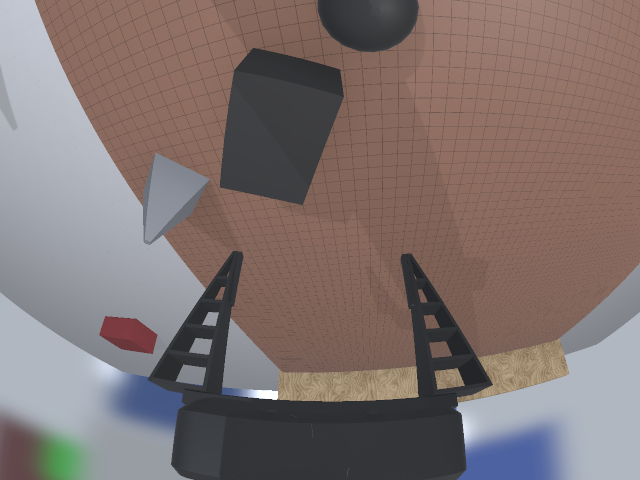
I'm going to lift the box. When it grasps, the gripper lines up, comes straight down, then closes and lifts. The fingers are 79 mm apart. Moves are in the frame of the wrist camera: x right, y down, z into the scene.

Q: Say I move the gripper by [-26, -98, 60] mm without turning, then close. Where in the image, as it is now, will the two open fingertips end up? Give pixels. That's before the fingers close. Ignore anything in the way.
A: [234, 119] and [339, 116]

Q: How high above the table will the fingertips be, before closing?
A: 12 mm

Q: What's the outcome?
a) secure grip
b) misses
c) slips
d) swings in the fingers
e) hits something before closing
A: a
